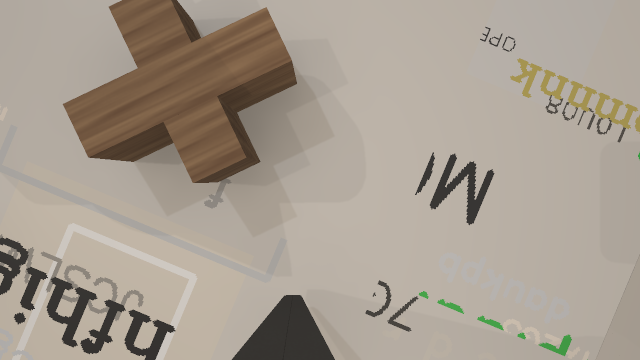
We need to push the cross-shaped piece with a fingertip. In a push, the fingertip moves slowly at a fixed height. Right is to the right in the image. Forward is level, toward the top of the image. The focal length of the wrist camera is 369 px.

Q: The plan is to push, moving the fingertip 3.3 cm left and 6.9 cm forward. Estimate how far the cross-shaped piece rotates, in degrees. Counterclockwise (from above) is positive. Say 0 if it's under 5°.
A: 0

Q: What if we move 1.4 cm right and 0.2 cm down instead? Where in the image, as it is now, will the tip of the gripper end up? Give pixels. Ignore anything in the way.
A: (329, 297)

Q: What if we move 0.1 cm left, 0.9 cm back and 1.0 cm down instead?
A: (293, 314)

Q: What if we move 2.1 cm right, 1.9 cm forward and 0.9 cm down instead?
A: (347, 244)
